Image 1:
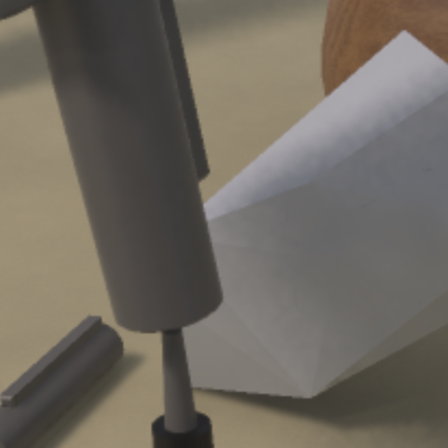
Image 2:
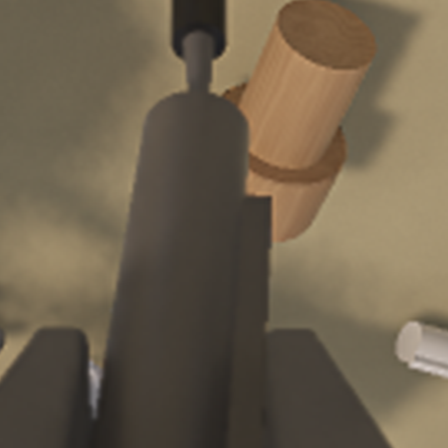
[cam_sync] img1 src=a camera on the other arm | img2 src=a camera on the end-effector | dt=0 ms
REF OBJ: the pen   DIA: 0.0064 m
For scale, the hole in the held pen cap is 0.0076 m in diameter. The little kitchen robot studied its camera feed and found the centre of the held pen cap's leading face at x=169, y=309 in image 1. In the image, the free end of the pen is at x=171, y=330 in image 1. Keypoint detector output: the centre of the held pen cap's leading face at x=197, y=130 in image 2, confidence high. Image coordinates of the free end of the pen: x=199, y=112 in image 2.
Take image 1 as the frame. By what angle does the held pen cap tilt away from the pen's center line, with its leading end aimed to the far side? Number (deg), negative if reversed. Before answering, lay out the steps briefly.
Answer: Leading end at x=169, y=309
20 mm back along its center line: x=117, y=94
If it were straight, that would be at x=147, y=92
The difference has a component of 1.7 px to the far side
At about 3.44 px/mm, that's 1.7 / 3.44 = 0.5 mm
Its back end leans asin(0.5 / 20) = 1° that way, so its leading end points to the near side
Answer: -1

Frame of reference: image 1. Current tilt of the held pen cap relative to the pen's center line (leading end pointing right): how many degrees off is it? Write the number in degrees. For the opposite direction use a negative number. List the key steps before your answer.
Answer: Leading end at x=169, y=309
20 mm back along its center line: x=117, y=94
If it were straight, that would be at x=147, y=92
The difference has a component of 30.0 px left
At about 11.97 px/mm, that's 30.0 / 11.97 = 2.5 mm
Its back end leans asin(2.5 / 20) = 7° that way, so its leading end points right
Answer: 7

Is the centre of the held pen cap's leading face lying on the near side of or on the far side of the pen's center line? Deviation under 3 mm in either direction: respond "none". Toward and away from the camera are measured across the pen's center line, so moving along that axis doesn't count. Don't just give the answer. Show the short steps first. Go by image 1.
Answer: Image 1: leading end at x=169, y=309, pen at x=171, y=330
Image 2: leading end at x=197, y=130, pen at x=199, y=112
Let g be the gap along the axis, d the offset away from image 1's camera, and s the offset to the right in image 1
s ≈ 0.0 mm
In image 1 it looks 1.9 mm out along the axis: 0.91 g + 0.42 d = 1.9
In image 2 it looks 1.7 mm out along the axis: 0.71 g - 0.51 d + 0.49 s = 1.7
Solving: g = 2.2 mm, d = -0.3 mm
Answer: none
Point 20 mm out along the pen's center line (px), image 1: x=150, y=116
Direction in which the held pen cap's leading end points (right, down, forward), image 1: [0.16, 0.84, 0.51]
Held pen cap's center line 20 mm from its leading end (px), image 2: x=179, y=286
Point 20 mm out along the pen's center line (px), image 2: x=200, y=279
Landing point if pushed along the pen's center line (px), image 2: x=196, y=114
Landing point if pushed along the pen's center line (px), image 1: x=171, y=331
